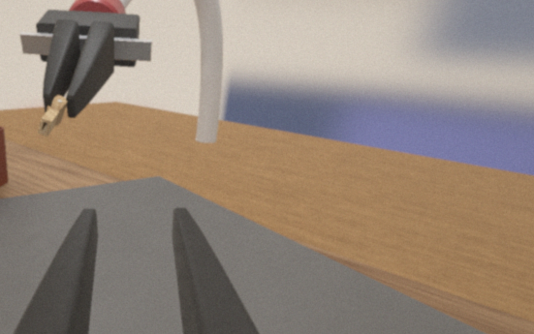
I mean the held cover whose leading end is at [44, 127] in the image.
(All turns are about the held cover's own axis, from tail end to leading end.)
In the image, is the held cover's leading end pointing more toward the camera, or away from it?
Toward
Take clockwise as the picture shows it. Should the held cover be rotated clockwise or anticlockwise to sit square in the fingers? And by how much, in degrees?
Anticlockwise, 19.2 degrees
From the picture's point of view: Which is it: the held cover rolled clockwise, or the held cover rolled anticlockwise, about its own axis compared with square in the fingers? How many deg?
Clockwise, 19.2 degrees
